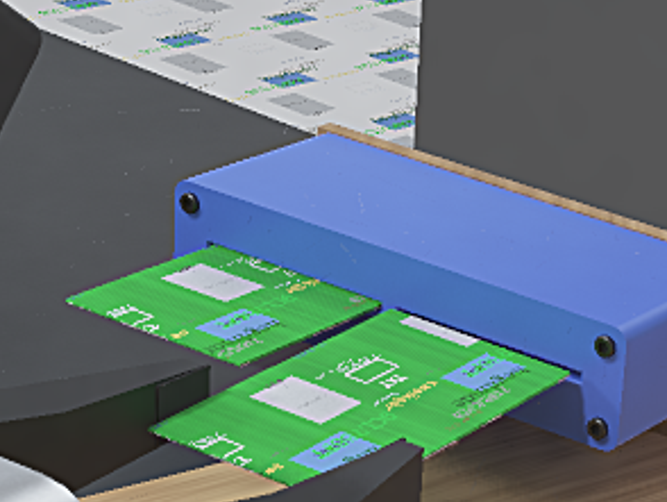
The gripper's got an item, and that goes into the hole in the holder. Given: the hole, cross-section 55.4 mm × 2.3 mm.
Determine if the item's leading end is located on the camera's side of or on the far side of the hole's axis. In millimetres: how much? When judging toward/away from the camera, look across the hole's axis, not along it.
camera's side, 1.0 mm
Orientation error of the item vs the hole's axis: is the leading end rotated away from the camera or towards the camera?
towards
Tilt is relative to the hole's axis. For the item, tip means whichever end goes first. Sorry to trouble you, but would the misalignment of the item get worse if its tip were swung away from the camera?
No
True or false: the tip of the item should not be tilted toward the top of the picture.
True
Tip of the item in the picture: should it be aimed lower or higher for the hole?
lower
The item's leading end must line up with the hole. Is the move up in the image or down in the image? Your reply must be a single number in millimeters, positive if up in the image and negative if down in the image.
-1.5
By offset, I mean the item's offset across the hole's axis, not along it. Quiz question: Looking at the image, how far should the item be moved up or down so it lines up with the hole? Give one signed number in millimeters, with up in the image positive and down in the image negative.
-1.5 mm
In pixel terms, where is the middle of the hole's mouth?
(487, 345)
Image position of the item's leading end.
(480, 341)
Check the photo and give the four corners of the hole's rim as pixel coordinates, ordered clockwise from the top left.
(396, 309), (580, 373), (579, 382), (396, 317)
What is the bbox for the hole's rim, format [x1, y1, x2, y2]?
[396, 309, 580, 382]
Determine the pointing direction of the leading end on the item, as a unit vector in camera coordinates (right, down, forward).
[0.47, -0.38, 0.80]
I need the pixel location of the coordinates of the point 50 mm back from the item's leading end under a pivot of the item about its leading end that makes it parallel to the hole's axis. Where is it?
(350, 401)
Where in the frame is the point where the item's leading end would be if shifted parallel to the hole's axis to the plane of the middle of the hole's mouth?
(487, 338)
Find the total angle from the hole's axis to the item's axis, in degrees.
3°
